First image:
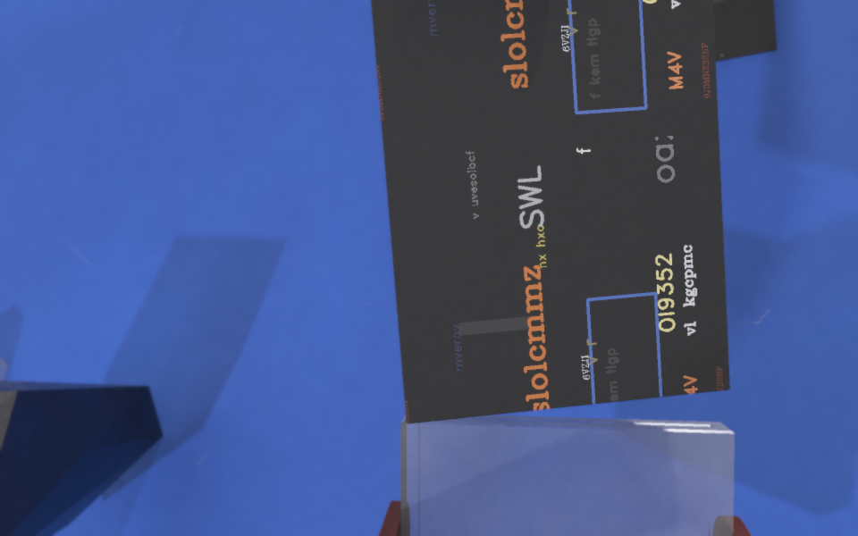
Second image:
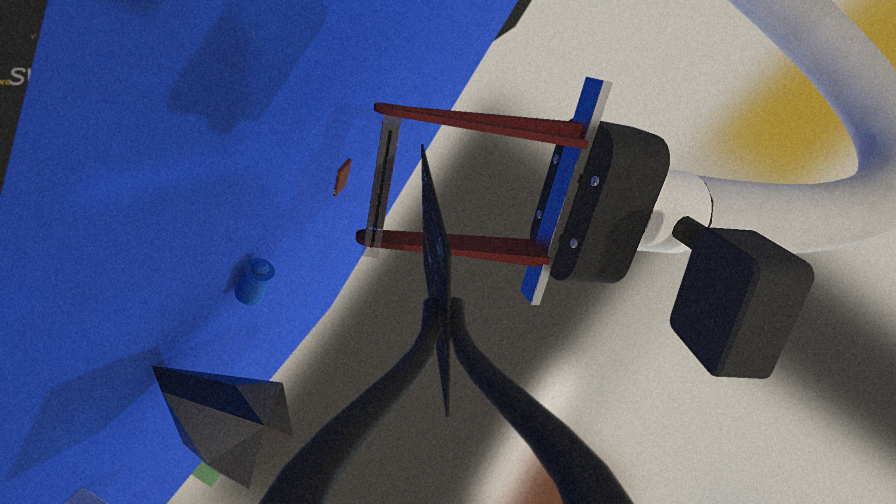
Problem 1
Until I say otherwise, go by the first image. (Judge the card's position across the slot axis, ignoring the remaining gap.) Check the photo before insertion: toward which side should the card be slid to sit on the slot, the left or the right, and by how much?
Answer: The left, 1.6 mm
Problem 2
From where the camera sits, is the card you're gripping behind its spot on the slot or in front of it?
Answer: In front
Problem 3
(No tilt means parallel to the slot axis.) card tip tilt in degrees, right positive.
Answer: 4
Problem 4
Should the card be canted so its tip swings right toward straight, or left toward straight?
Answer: Left
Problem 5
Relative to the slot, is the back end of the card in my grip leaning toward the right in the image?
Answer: No
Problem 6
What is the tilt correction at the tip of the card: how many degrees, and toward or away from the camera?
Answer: 5° toward the camera
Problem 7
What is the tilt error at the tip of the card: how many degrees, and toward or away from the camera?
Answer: 5° away from the camera
